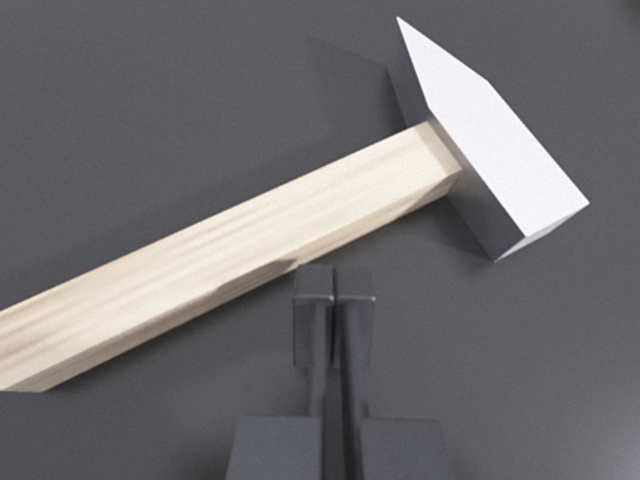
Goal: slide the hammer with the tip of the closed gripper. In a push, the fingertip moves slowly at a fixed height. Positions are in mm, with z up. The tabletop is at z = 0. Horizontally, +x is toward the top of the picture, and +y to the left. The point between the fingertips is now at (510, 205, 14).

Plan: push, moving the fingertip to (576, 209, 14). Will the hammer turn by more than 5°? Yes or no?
Yes

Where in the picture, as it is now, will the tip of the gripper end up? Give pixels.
(320, 121)

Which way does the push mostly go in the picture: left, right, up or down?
up

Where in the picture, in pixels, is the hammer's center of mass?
(451, 157)

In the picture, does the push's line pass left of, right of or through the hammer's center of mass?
Left of it
